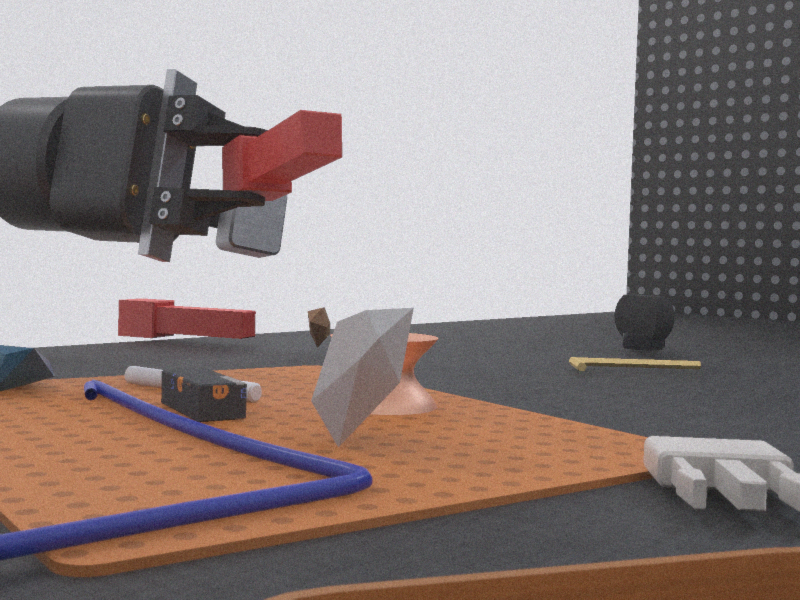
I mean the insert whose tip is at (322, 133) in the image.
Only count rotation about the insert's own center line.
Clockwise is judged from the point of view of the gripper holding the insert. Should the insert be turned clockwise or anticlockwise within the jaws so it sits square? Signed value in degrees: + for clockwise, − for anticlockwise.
-9

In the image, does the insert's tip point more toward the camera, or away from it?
toward

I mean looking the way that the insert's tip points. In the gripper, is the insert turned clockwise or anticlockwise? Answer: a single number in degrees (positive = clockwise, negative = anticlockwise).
9

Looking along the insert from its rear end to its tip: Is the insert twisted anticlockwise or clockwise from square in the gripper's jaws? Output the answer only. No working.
clockwise

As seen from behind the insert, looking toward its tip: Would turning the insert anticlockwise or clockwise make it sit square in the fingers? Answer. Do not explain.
anticlockwise
